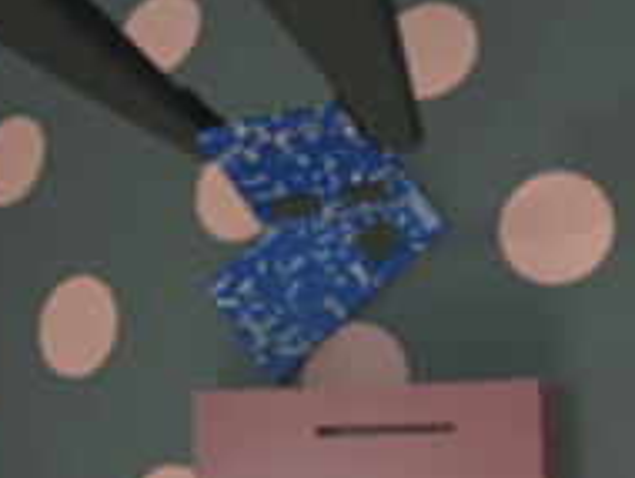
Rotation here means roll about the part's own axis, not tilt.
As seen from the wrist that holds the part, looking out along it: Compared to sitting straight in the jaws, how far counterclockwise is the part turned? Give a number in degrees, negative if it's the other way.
+13.2
